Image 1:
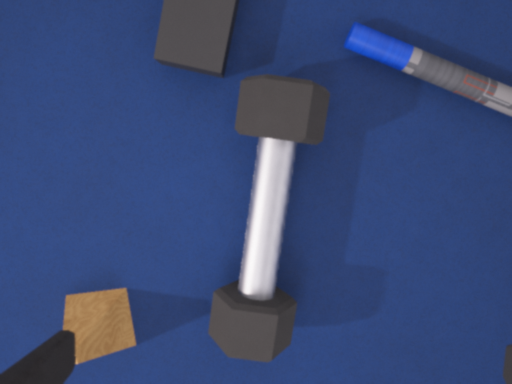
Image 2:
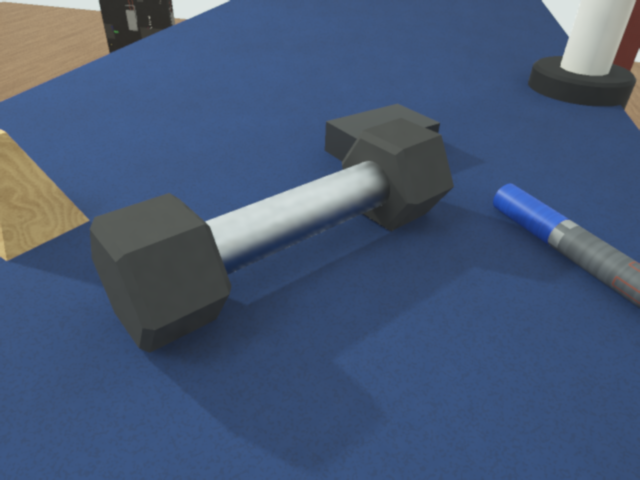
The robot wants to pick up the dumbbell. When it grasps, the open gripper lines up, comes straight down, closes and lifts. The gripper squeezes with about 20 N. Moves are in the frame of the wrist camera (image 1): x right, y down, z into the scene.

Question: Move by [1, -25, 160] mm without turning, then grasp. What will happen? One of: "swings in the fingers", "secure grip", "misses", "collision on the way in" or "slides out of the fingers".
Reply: secure grip

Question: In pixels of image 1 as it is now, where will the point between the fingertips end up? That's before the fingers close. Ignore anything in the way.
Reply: [270, 216]
